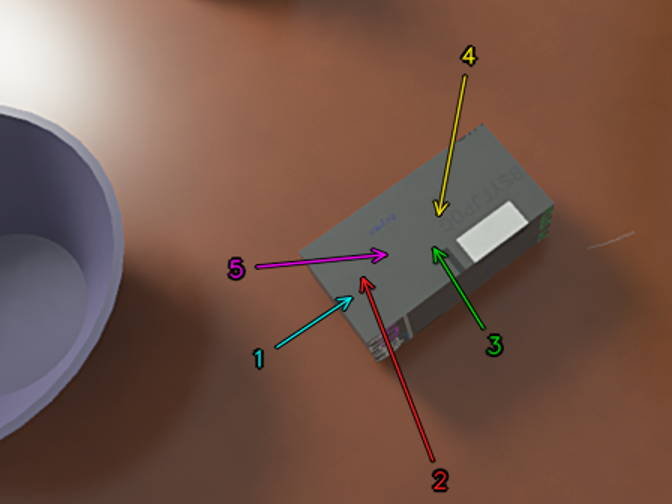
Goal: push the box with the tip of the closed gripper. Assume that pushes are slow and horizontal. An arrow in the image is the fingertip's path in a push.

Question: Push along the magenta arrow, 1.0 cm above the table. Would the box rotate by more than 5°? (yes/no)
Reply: yes
